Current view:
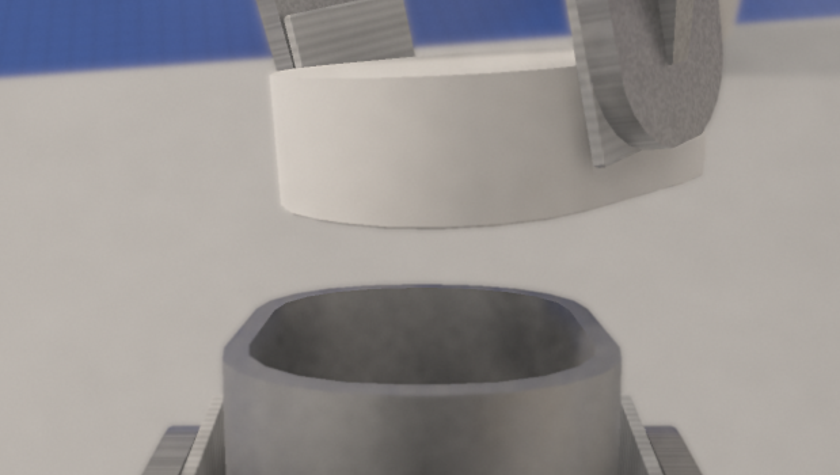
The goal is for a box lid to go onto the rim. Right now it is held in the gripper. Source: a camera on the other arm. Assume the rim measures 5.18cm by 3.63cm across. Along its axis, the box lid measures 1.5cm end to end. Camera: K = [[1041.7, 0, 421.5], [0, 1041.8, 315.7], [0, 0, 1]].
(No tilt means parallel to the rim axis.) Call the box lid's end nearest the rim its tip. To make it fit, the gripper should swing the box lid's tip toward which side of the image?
Left

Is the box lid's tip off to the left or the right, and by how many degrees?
The right, 2.6°

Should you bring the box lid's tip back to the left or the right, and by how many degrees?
The left, 2.6°

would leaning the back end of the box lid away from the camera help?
yes

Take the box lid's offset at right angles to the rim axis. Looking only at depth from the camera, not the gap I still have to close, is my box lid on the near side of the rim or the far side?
It's on the far side.

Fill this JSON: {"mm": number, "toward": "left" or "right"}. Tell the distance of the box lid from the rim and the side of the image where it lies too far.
{"mm": 8.4, "toward": "right"}
